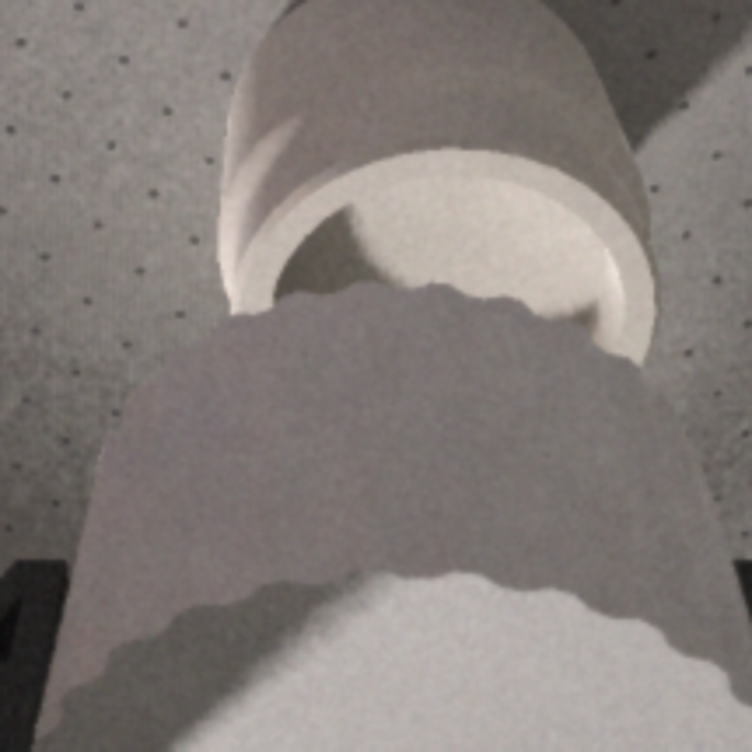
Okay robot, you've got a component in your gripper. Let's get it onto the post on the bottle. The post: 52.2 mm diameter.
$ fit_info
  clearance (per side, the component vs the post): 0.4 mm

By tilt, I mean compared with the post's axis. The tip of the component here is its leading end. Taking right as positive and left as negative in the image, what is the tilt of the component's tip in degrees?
2.7°
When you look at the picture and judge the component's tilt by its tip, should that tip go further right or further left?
The tip should go further left.
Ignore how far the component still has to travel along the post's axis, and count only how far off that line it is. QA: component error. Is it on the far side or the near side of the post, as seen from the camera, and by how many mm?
Near side, 5.2 mm
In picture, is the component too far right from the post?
No
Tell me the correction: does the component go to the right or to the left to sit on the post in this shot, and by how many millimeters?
To the right, 7.9 millimeters
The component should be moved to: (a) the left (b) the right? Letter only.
b
